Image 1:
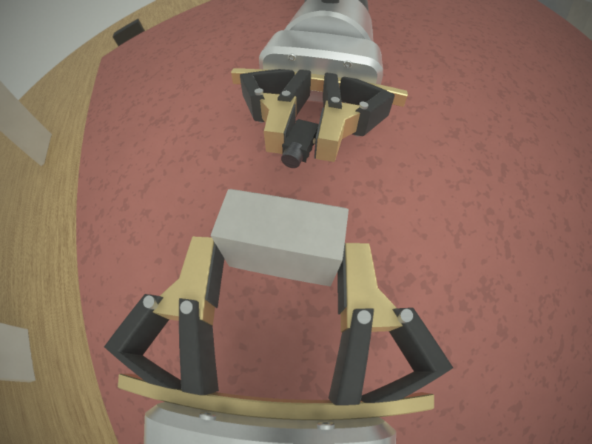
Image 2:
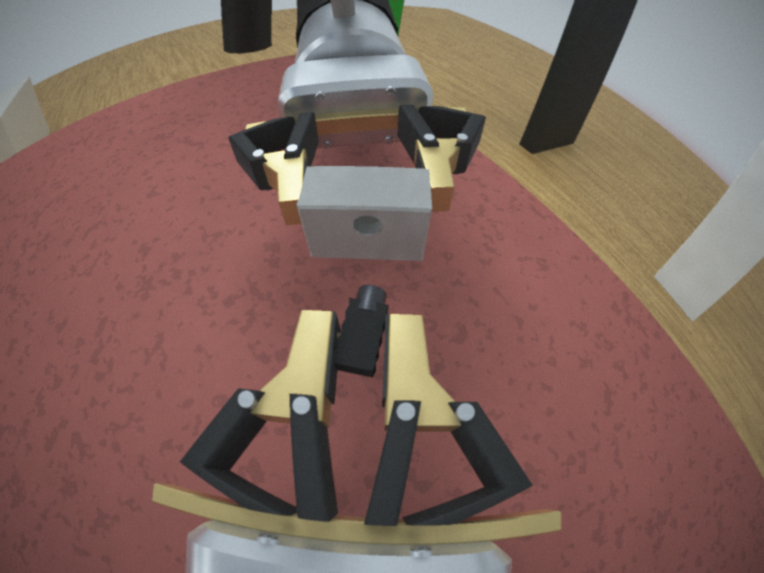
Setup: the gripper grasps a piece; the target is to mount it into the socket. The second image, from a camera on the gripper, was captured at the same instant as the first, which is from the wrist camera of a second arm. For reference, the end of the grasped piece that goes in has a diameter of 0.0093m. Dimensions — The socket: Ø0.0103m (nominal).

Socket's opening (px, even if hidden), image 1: [284, 209]
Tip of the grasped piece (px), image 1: [290, 161]
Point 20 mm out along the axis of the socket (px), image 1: [294, 171]
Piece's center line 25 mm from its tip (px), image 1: [307, 128]
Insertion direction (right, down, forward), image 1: [-0.19, 0.86, -0.48]
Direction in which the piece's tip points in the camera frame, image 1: [-0.35, 0.82, -0.46]
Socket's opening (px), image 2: [367, 225]
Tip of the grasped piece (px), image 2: [372, 292]
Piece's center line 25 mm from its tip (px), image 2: [354, 367]
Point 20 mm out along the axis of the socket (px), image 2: [363, 273]
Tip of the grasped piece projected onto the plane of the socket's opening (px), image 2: [376, 227]
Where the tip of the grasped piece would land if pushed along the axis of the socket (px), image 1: [276, 209]
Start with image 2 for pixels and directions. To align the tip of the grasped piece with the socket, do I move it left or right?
Left
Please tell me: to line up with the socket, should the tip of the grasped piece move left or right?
Left
